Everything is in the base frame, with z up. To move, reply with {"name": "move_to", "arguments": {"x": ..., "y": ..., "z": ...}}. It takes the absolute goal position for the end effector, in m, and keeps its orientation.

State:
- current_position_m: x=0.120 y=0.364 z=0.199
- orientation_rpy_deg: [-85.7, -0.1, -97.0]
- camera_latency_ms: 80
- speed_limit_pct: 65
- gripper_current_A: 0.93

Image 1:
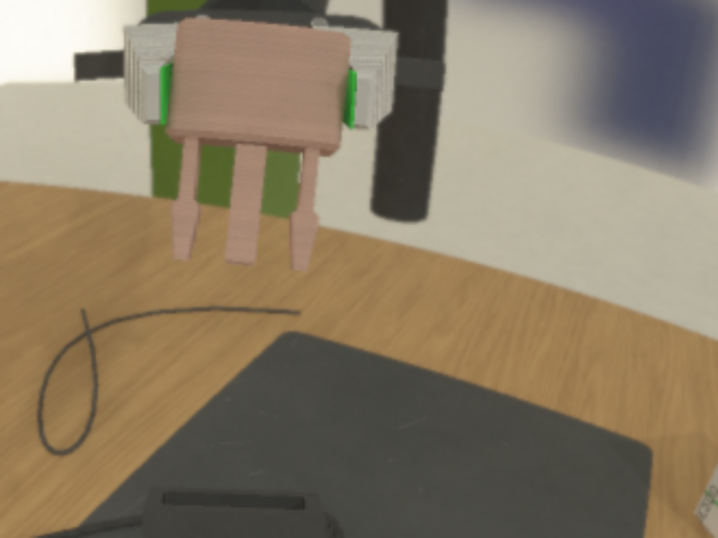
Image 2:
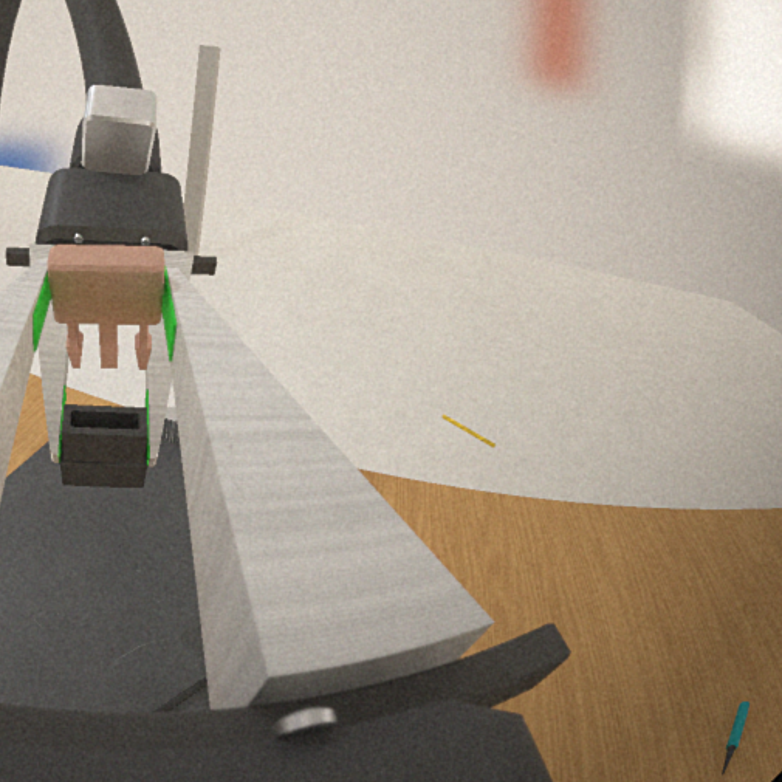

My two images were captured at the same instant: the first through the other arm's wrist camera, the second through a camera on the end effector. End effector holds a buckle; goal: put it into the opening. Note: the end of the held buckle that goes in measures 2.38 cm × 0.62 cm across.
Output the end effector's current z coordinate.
0.199 m
